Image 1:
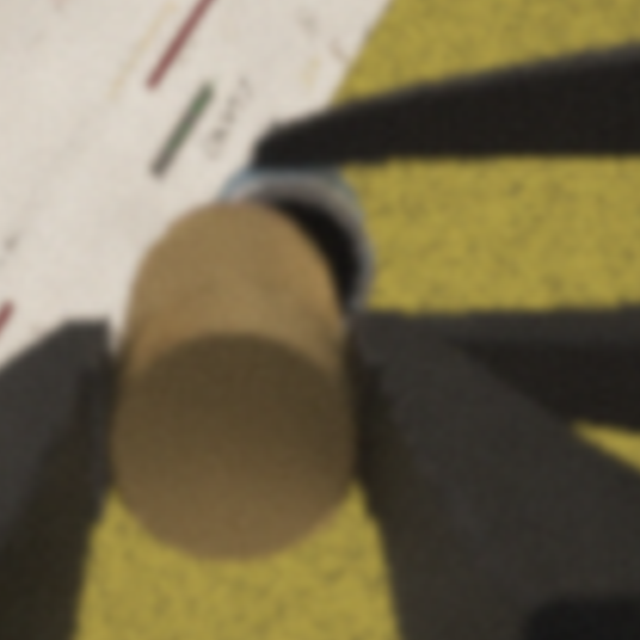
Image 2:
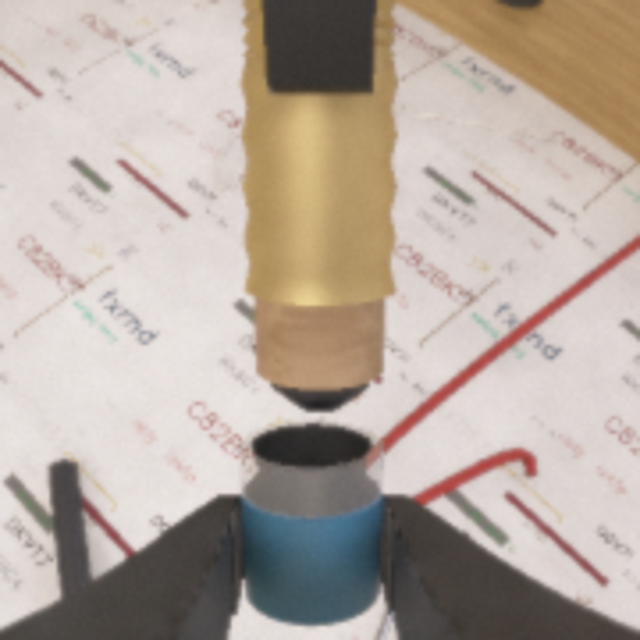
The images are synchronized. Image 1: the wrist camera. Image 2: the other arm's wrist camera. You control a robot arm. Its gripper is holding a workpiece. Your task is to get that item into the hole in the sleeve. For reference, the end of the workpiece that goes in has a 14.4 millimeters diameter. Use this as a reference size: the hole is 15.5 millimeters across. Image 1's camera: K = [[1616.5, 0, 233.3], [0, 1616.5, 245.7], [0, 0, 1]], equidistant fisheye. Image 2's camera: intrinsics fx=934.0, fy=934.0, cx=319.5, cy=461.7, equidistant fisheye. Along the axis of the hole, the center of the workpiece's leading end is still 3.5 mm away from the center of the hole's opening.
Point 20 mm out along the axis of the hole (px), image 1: (290, 314)
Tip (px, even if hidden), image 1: (229, 269)
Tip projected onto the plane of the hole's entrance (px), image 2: (320, 428)
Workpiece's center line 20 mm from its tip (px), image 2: (319, 270)
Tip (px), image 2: (320, 405)
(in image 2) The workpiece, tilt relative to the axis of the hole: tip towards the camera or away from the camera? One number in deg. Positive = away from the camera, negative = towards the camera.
1.6
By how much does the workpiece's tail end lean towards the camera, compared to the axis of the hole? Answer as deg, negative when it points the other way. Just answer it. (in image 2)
1.6
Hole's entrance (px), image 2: (311, 444)
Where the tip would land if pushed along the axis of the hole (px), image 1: (230, 262)
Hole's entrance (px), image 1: (287, 270)
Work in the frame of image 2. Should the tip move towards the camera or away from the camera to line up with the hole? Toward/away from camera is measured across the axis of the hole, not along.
Towards
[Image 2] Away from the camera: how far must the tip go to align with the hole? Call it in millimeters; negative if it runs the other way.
-6.6
